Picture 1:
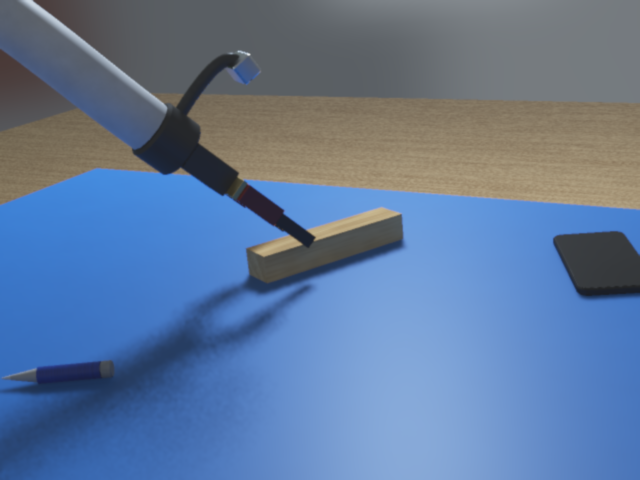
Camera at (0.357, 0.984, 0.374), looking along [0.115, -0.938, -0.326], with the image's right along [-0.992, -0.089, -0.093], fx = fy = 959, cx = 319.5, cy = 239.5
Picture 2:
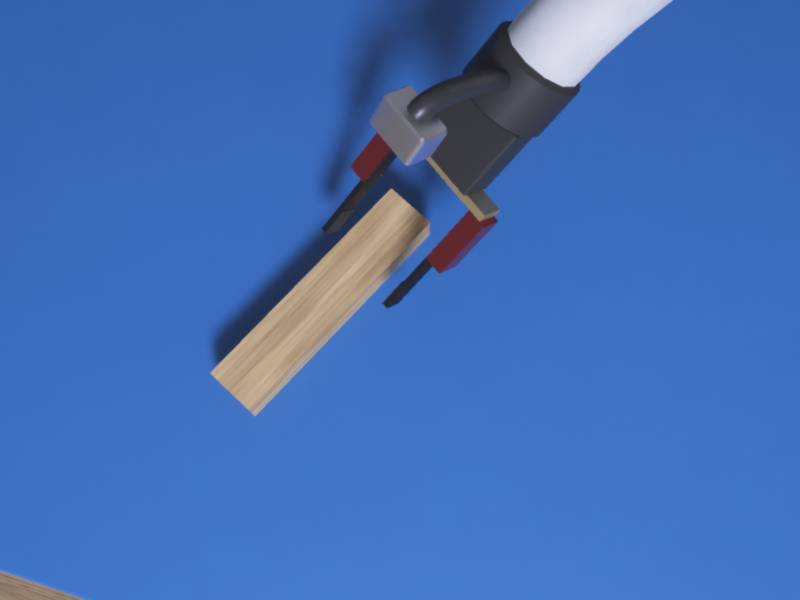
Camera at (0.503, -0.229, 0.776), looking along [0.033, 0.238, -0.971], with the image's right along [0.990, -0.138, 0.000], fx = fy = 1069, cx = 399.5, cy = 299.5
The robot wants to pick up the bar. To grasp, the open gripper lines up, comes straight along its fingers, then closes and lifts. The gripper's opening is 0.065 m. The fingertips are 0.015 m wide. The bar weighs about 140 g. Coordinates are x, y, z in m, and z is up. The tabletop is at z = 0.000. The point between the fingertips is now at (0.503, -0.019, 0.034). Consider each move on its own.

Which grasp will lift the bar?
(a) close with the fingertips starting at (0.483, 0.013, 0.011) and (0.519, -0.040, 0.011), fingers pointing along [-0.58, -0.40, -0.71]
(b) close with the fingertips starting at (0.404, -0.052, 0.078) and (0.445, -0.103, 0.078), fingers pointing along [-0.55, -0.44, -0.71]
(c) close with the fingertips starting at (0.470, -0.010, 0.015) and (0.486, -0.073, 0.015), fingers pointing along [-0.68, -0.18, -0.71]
(a)
